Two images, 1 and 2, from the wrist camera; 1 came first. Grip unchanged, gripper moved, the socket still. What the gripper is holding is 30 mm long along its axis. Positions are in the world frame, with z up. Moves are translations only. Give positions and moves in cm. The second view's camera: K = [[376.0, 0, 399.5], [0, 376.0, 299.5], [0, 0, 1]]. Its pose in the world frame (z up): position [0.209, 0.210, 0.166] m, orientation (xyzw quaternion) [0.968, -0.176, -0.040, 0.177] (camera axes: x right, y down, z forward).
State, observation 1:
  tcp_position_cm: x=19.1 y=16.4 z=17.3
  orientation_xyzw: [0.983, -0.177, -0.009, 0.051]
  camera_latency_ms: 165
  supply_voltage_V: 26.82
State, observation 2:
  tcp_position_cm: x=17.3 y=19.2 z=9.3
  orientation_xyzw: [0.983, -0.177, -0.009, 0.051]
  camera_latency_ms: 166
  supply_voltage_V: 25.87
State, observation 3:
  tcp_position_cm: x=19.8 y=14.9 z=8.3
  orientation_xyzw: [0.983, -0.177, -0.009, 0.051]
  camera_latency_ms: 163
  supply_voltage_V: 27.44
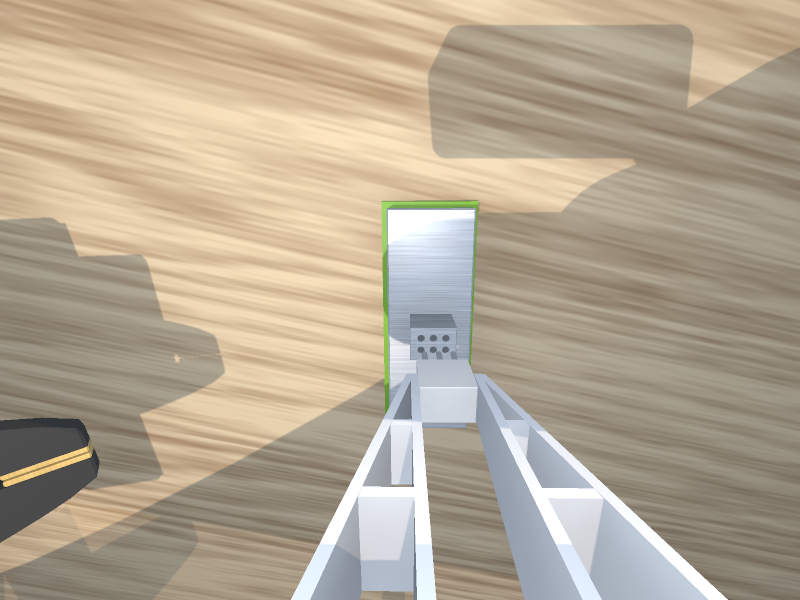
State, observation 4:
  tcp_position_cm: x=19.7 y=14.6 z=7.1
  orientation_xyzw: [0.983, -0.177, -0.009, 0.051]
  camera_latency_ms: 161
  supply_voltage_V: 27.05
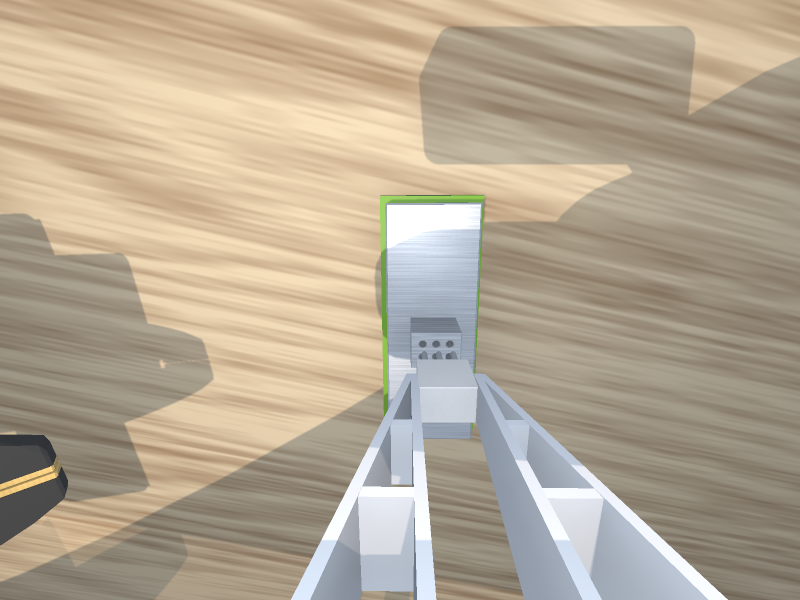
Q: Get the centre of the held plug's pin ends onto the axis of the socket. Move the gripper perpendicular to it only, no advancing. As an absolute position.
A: x=19.7 y=14.6 z=7.1
